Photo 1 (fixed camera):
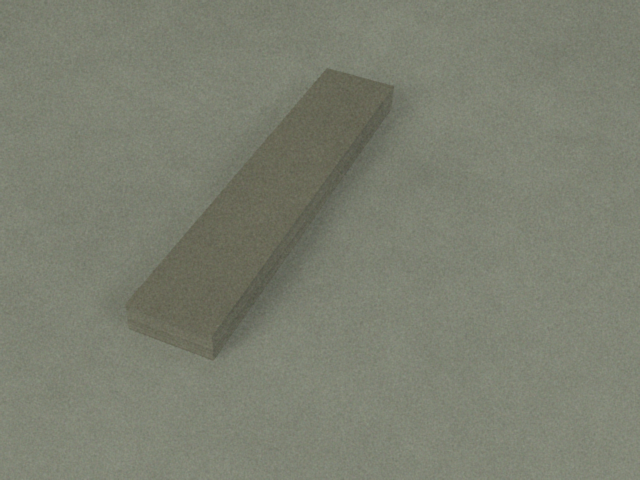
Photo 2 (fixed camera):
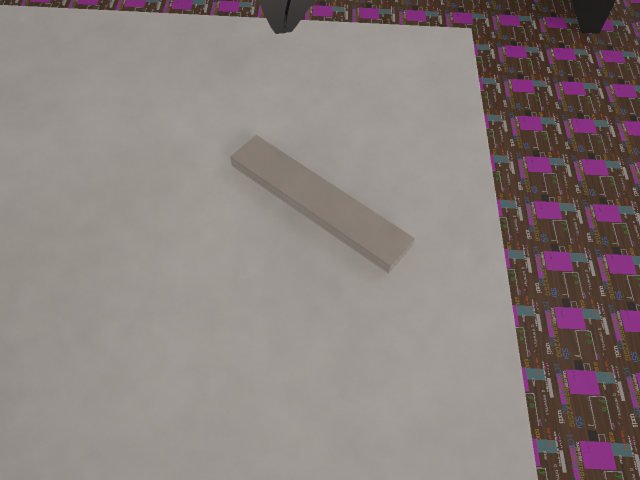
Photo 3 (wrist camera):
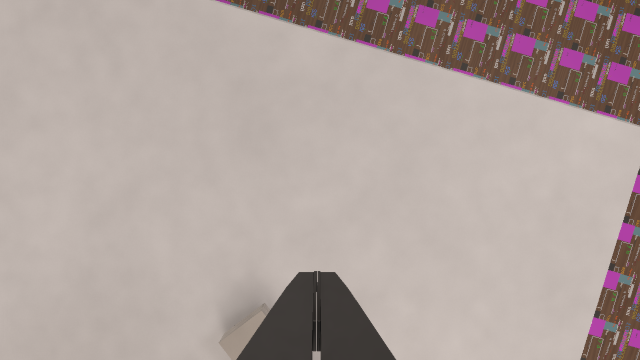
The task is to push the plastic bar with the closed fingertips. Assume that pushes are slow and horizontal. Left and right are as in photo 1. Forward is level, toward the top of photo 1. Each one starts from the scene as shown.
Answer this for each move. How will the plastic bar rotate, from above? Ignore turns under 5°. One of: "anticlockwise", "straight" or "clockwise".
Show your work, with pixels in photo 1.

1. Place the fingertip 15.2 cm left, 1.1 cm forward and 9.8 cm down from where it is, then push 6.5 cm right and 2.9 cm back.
Center of mass: [279, 191]
Path: [232, 91] to [353, 125]
Looking along the push, its line passes 6.6 cm left of the center of mass.
Pushing on the left turns it clockwise.
Answer: clockwise

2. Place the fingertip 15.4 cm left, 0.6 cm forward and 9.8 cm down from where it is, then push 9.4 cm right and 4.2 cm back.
Center of mass: [279, 191]
Path: [226, 96] to [406, 147]
Looking along the push, its line passes 6.0 cm left of the center of mass.
Pushing on the left turns it clockwise.
Answer: clockwise

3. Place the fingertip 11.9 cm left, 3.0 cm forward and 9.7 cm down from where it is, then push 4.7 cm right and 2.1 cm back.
Center of mass: [279, 191]
Path: [292, 73] to [377, 96]
Looking along the push, its line passes 9.6 cm left of the center of mass.
Pushing on the left turns it clockwise.
Answer: clockwise

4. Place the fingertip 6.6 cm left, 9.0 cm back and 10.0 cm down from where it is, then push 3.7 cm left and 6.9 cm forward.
Center of mass: [279, 191]
Path: [401, 217] to [322, 129]
Looking along the push, its line passes 4.3 cm right of the center of mass.
Pushing on the right turns it counterclockwise.
Answer: anticlockwise

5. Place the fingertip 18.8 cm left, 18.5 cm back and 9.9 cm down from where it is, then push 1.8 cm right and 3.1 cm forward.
Center of mass: [279, 191]
Path: [102, 366] to [159, 309]
The line of the push goes through the center of mass.
That leaves almost no lever to turn it.
Answer: straight
